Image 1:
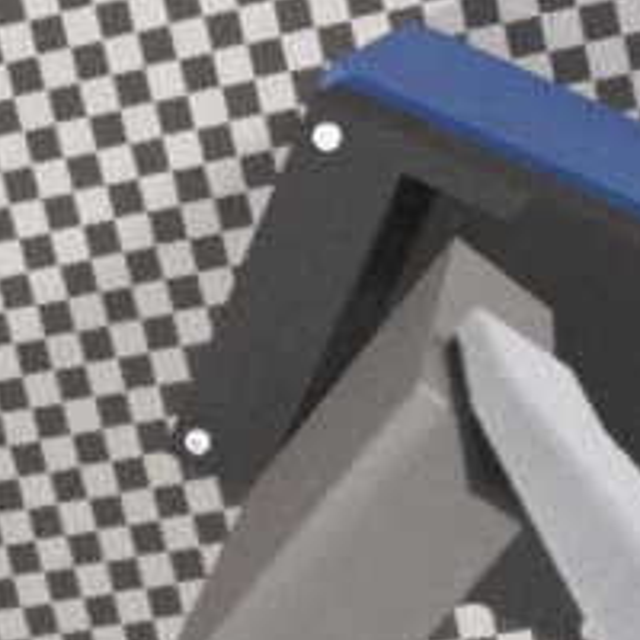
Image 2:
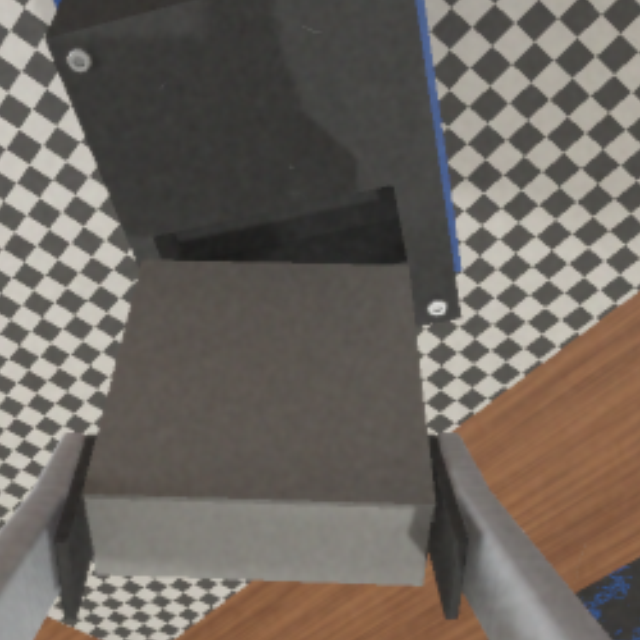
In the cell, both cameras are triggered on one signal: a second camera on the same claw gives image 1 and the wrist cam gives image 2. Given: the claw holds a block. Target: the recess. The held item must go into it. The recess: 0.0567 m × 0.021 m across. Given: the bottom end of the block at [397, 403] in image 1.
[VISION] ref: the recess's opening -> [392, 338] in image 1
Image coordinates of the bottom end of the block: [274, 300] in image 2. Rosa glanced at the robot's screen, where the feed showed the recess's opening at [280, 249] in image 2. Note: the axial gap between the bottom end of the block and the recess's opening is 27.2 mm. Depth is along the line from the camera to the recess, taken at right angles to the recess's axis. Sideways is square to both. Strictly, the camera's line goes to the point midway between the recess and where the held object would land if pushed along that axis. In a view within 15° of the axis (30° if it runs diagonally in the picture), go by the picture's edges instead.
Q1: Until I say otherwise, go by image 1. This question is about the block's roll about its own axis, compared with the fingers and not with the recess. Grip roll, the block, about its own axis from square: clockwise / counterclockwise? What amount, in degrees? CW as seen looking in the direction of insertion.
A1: 0.3 deg counterclockwise
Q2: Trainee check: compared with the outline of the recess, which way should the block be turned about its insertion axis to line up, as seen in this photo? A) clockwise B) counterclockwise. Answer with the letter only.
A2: B
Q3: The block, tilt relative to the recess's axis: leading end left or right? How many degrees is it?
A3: 3.0 deg left
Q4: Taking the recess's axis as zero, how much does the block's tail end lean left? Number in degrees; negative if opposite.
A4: -3.0
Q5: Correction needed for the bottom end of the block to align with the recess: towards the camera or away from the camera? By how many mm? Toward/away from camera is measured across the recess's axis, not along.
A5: 0 mm
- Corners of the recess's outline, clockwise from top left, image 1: [401, 172], [511, 222], [384, 499], [280, 449]
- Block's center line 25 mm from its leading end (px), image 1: [380, 463]
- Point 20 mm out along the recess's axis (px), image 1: [374, 373]
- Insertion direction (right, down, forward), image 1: [0.16, -0.16, 0.97]
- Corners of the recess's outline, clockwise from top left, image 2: [152, 236], [393, 184], [407, 261], [179, 307]
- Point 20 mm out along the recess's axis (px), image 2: [280, 300]
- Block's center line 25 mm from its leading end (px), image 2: [269, 372]
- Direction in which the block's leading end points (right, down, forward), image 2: [0.05, -0.68, 0.73]
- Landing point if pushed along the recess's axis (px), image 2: [276, 229]
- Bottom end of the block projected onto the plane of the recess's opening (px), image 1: [420, 352]
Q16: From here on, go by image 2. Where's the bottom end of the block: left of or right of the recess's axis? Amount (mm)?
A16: 1 mm left
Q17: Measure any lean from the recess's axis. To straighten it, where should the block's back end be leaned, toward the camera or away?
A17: It should be leaned away from the camera.
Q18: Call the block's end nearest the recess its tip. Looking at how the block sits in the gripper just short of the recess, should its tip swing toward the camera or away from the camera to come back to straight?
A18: Its tip should swing 2.8° toward the camera.
